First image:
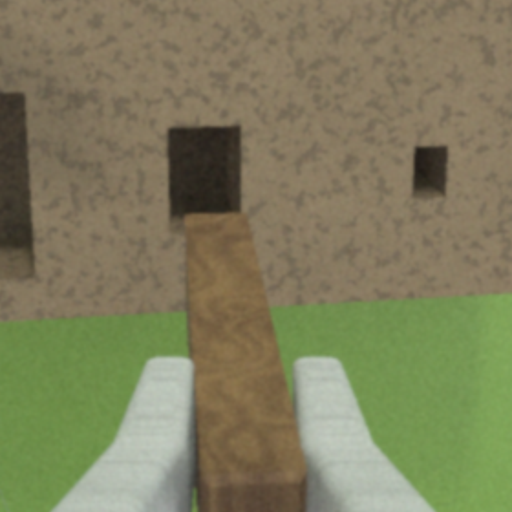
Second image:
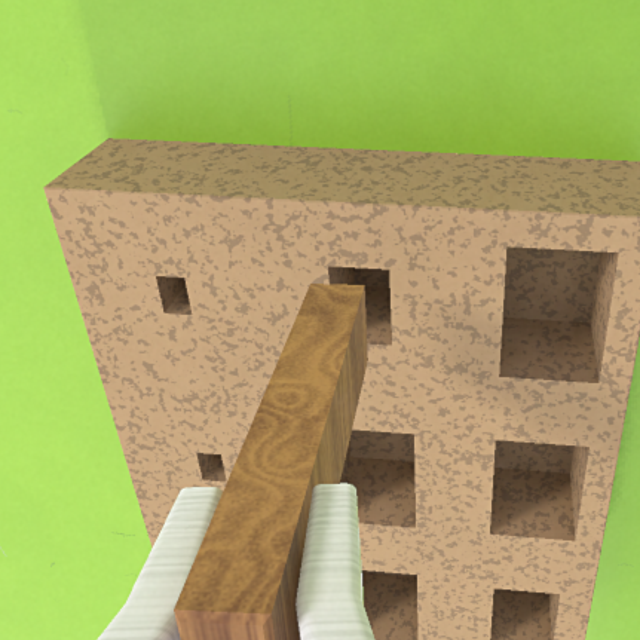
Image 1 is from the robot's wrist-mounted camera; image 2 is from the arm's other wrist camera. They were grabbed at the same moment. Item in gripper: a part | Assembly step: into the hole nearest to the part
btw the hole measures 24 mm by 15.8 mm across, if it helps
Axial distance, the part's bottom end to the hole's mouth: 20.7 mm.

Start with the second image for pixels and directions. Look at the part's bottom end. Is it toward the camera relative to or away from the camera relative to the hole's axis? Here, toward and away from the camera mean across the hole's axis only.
Toward

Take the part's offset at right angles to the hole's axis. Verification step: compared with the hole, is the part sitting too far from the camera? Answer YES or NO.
NO

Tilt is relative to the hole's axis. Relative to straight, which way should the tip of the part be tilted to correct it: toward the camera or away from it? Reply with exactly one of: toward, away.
toward

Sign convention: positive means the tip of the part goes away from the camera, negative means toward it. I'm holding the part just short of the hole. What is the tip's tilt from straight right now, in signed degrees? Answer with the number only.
4

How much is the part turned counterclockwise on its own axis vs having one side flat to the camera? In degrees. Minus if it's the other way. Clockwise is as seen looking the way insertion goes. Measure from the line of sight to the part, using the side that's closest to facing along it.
+18

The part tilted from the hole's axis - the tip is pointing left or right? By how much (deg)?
Left, 2 degrees

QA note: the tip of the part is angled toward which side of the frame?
Left

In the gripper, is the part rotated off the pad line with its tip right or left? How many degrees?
Right, 5 degrees

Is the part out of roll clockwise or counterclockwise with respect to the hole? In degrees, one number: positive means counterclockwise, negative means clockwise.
0
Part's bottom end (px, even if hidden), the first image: (215, 260)
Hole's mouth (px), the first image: (204, 180)
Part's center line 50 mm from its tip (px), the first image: (234, 398)
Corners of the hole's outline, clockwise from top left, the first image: (167, 127), (240, 125), (241, 232), (169, 235)
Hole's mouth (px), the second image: (360, 306)
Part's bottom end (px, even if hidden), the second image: (340, 320)
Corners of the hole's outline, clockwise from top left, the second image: (327, 266), (389, 269), (392, 345), (334, 341)
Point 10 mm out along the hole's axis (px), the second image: (353, 329)
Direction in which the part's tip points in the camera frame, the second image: [0.04, -0.45, 0.89]
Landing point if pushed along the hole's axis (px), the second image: (358, 272)
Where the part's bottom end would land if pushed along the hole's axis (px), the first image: (206, 227)

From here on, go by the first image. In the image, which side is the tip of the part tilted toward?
Right

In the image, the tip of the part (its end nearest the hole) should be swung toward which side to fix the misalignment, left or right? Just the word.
left
